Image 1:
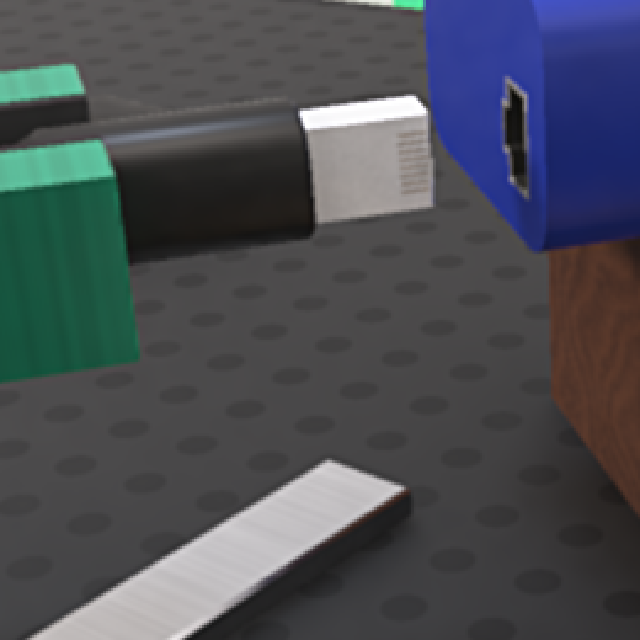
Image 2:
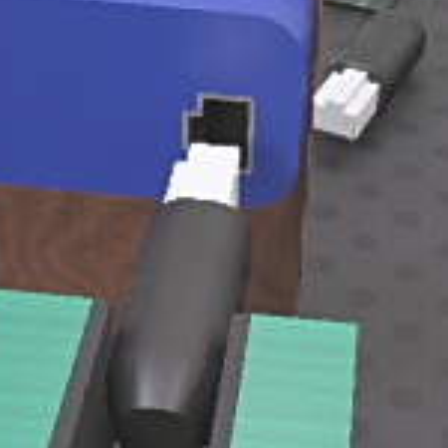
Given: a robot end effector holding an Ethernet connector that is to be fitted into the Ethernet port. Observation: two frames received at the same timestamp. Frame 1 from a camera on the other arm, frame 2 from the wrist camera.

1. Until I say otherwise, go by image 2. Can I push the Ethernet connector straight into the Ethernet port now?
Yes. It's lined up and straight, so guide it straight in.
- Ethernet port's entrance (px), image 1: [517, 138]
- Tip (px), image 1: [425, 151]
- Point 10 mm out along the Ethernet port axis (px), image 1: [438, 149]
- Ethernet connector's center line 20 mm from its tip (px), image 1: [260, 173]
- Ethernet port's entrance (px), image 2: [225, 134]
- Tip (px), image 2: [215, 179]
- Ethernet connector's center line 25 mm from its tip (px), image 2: [189, 293]
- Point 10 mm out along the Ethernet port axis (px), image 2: [216, 172]
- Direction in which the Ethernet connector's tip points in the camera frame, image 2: [0.08, -0.68, 0.73]
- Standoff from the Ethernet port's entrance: 11.7 mm
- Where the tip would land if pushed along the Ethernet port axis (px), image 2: [225, 134]
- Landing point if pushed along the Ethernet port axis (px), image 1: [517, 138]

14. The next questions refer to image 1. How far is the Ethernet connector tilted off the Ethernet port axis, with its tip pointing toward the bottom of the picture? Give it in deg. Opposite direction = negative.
0

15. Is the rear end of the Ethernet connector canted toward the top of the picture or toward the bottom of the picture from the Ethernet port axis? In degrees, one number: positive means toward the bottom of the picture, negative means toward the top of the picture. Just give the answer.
0
